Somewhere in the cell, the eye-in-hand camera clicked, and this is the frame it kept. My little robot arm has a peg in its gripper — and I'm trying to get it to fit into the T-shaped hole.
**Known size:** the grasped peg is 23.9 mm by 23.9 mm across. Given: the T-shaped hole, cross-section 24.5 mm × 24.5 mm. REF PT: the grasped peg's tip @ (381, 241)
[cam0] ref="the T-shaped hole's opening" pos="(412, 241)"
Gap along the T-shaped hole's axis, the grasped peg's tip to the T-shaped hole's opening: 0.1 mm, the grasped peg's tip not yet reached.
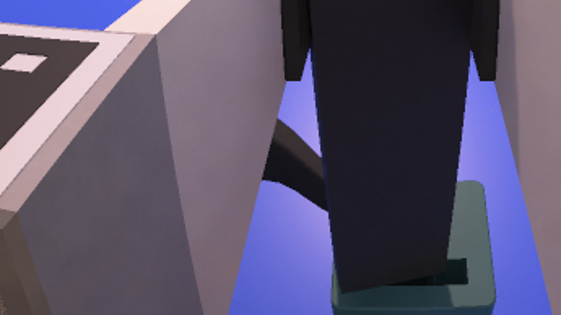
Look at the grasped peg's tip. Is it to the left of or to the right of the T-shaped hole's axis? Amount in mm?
left, 7.3 mm
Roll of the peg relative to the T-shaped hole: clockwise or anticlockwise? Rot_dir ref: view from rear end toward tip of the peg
anticlockwise
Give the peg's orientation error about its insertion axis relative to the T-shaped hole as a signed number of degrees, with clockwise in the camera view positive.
-14°
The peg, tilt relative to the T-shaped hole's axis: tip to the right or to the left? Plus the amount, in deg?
0°
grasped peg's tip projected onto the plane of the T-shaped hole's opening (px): (381, 241)
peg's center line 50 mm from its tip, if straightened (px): (378, 103)
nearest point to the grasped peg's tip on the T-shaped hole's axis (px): (412, 241)
